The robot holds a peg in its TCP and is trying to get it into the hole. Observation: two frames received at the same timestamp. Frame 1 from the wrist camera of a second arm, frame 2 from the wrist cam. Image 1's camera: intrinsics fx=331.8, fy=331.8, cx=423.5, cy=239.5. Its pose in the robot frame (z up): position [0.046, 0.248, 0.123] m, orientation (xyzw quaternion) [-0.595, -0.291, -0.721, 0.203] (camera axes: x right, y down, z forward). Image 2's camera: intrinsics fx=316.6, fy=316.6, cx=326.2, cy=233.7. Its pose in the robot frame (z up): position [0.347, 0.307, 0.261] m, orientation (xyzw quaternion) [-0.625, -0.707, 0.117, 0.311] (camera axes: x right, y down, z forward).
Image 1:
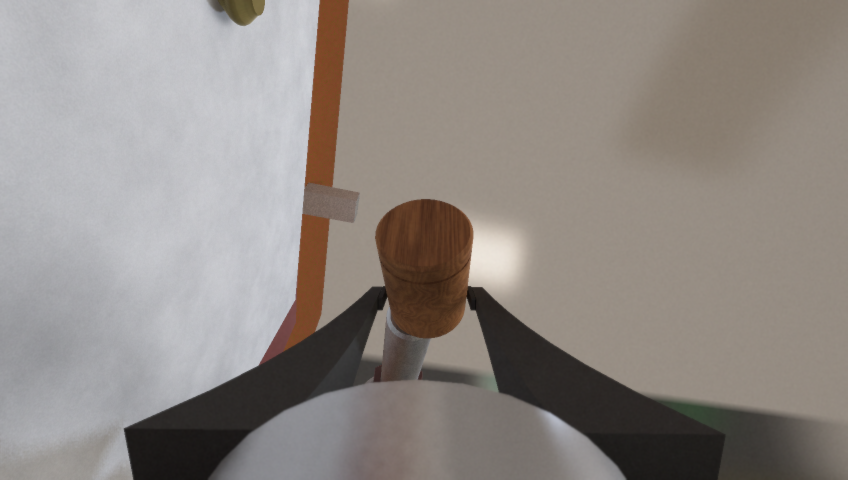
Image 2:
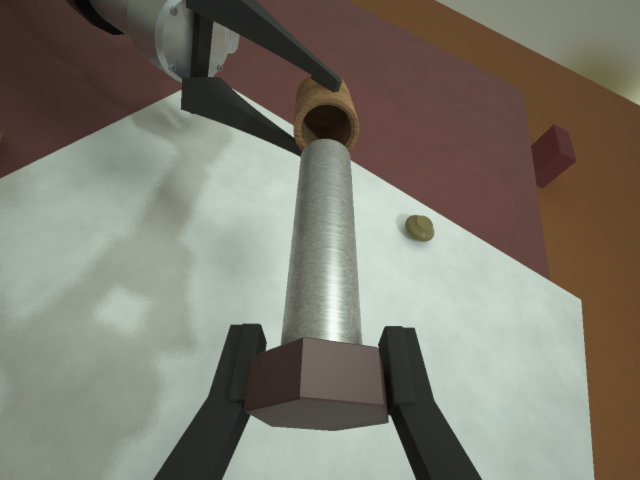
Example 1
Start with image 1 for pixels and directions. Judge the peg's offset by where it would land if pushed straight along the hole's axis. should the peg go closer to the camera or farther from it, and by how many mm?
closer to the camera, 2.8 mm
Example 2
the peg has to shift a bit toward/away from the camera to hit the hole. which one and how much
toward, 2.8 mm
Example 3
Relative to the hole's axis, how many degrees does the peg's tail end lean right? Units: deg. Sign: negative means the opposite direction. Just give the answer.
-9
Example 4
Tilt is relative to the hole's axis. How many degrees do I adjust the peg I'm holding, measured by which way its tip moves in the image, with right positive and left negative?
-9°
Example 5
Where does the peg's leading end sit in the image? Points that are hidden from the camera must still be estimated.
[411, 315]
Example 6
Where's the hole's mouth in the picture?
[427, 303]
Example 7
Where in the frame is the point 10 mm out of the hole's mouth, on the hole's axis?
[428, 313]
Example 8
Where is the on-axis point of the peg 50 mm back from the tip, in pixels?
[404, 352]
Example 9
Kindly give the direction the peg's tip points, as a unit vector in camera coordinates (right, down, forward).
[0.13, -0.66, -0.74]
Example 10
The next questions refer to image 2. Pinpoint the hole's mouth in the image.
[326, 131]
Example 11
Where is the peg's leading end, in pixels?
[325, 158]
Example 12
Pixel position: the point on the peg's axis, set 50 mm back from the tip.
[324, 224]
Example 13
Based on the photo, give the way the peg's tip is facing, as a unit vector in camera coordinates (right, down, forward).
[0.01, -0.76, 0.65]
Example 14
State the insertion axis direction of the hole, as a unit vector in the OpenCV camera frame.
[-0.05, -0.65, 0.76]
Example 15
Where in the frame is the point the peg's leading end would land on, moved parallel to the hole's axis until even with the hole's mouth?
[324, 146]
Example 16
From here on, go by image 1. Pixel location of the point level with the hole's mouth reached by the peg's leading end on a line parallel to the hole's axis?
[410, 300]
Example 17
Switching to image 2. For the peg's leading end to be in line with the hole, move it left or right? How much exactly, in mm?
Right, 2.0 mm
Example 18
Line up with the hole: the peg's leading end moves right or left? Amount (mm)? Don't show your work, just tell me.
Right, 2.0 mm
